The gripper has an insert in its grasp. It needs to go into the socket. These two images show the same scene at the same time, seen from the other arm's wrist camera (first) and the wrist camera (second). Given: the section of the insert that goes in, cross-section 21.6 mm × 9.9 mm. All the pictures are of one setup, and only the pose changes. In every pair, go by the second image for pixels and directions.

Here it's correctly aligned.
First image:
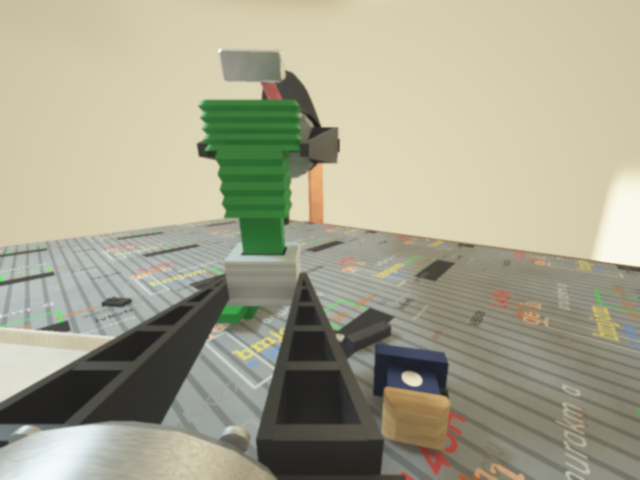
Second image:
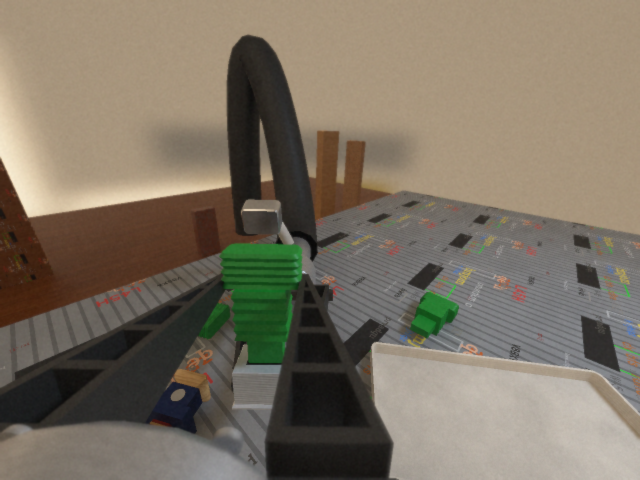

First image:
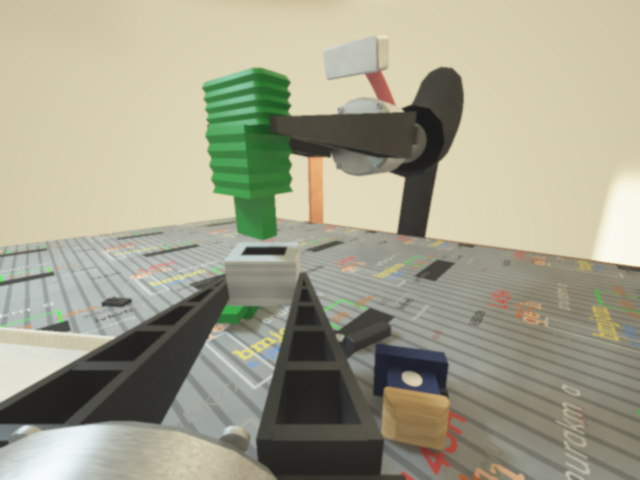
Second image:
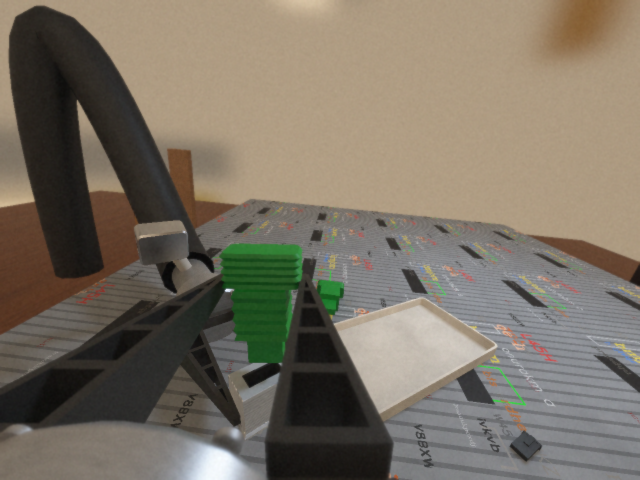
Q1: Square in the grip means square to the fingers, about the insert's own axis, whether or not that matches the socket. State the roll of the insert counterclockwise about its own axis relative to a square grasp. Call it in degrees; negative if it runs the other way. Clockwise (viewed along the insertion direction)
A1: 0
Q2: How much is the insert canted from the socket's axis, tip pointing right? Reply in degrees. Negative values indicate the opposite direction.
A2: -1
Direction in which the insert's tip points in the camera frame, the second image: [-0.02, 0.96, 0.28]
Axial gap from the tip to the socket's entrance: 9.7 mm

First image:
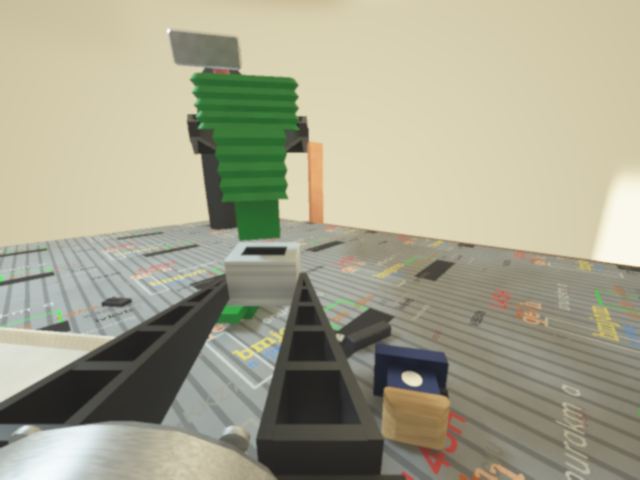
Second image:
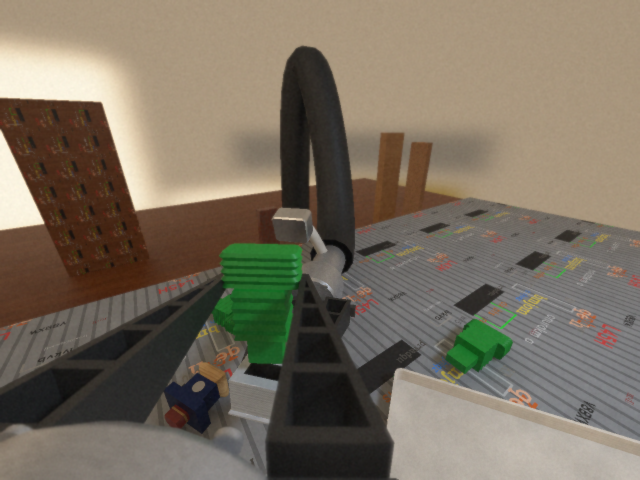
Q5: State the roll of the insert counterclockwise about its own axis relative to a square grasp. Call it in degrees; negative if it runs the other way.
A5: -2
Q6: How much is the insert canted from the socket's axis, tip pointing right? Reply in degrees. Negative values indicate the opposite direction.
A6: 0
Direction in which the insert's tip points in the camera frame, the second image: [-0.01, 0.96, 0.27]
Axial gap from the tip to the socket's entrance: 9.0 mm
